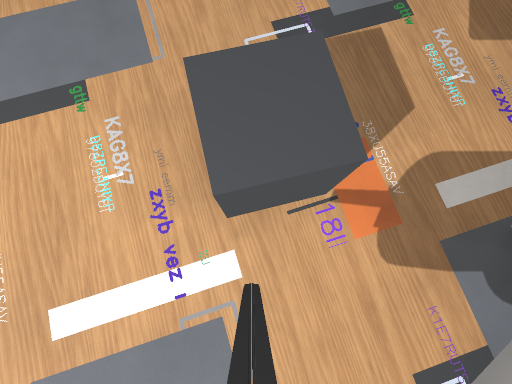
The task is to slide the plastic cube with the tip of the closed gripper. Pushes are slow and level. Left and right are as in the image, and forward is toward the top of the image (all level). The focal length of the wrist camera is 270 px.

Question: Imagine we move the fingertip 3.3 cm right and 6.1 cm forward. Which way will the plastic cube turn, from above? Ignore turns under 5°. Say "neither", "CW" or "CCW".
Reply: CCW
